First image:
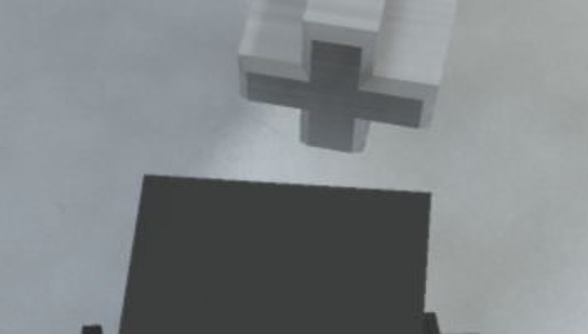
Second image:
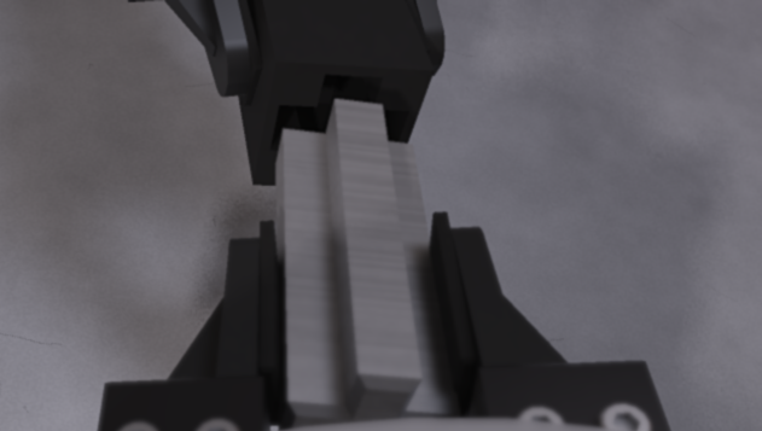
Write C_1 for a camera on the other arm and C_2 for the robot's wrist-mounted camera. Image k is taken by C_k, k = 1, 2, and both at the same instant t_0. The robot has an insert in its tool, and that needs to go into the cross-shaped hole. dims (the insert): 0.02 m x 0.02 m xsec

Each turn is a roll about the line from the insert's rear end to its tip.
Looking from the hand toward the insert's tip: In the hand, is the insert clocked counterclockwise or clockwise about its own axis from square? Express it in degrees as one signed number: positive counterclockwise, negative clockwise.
-13

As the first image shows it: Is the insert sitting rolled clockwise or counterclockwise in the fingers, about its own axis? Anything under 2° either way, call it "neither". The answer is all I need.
counterclockwise

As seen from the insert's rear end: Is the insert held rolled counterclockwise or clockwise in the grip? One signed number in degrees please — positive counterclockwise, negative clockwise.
-13

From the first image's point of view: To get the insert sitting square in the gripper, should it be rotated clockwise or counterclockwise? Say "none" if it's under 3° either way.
clockwise

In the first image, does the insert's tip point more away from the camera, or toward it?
toward
